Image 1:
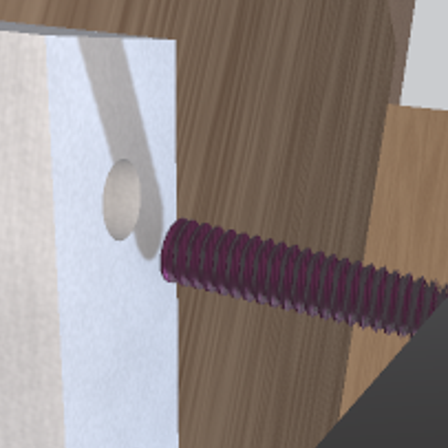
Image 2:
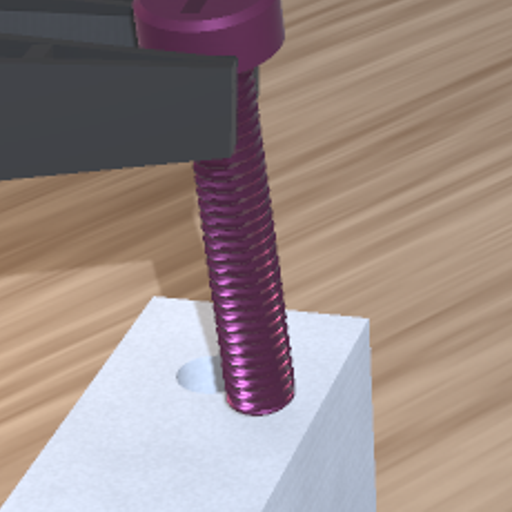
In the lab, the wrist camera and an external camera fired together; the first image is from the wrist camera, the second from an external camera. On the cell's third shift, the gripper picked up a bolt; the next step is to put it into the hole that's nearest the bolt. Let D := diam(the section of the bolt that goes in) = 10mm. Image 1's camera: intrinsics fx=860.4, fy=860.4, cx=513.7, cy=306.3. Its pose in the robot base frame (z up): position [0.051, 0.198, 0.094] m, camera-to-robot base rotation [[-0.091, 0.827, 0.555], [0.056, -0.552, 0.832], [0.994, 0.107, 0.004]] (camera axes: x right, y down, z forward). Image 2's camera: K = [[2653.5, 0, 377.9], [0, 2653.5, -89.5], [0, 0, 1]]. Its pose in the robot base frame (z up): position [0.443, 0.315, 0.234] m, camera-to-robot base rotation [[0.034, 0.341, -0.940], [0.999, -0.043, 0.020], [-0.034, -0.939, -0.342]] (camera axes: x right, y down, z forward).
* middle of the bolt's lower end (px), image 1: [173, 249]
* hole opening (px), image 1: [122, 200]
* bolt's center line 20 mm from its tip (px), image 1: [307, 281]
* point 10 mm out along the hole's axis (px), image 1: [198, 208]
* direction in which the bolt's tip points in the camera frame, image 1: [-0.97, -0.24, -0.02]
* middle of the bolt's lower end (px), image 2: [261, 396]
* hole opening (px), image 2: [213, 374]
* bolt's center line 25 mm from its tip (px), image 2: [240, 246]
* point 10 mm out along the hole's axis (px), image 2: [209, 312]
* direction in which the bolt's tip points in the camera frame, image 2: [0.09, 0.89, 0.45]
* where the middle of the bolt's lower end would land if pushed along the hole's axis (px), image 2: [262, 412]
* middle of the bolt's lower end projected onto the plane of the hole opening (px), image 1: [155, 247]
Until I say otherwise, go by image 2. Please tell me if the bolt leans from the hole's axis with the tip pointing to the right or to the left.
right
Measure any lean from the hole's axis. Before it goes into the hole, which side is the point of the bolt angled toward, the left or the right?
It's angled toward the right.
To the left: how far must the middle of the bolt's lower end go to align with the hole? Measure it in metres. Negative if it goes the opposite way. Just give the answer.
0.0066
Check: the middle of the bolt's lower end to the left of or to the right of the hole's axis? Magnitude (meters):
0.0066 m right
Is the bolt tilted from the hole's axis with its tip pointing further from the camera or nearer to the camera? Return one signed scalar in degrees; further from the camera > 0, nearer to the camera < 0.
7
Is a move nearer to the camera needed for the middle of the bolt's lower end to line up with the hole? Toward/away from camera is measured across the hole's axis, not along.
no
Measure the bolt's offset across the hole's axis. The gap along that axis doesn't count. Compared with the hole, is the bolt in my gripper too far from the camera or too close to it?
It's too close to the camera.
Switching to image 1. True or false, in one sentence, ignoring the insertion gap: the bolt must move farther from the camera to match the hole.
False, it must not move farther from the camera.
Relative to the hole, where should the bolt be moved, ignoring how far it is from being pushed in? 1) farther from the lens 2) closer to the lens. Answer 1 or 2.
2
